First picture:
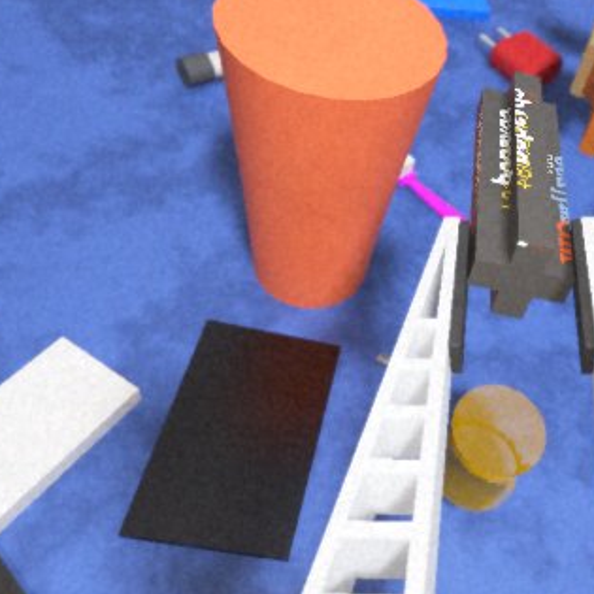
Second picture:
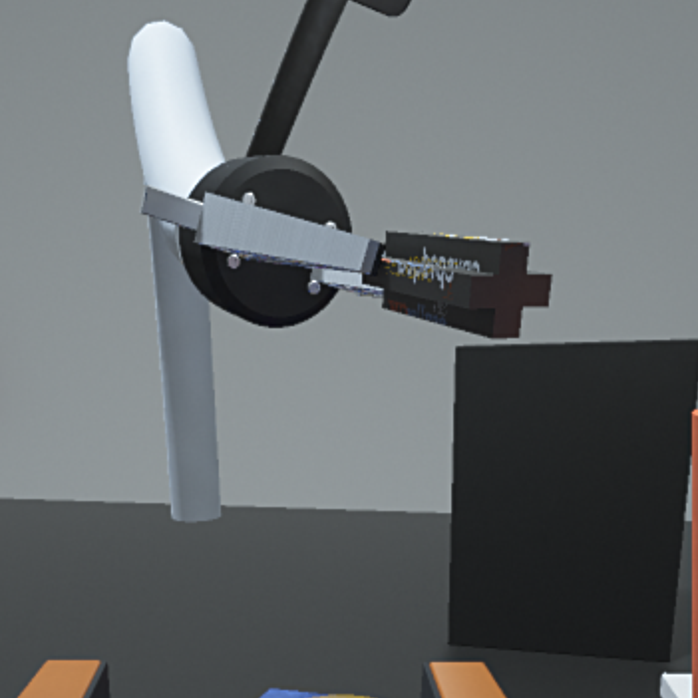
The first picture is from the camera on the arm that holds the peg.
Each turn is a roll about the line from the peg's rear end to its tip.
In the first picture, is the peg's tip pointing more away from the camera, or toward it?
away

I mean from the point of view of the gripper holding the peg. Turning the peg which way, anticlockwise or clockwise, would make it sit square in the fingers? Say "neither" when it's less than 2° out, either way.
anticlockwise
